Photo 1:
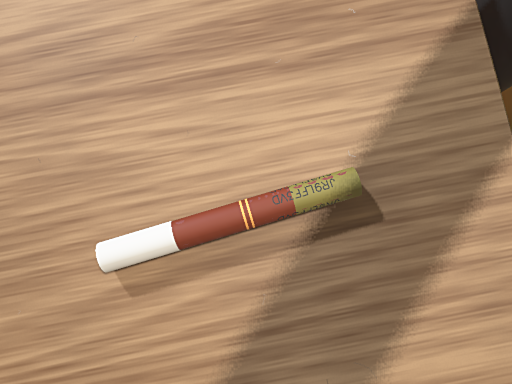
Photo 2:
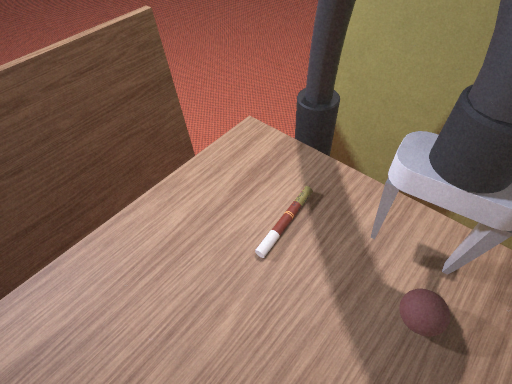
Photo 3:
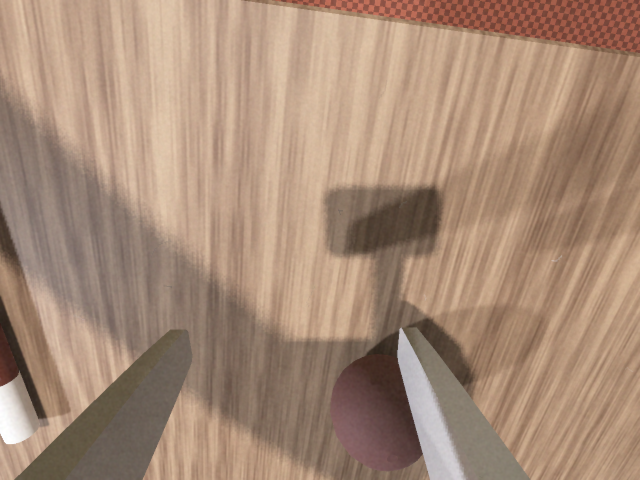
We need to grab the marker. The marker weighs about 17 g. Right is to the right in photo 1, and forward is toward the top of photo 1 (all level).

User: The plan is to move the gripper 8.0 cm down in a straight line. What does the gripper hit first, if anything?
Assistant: The table
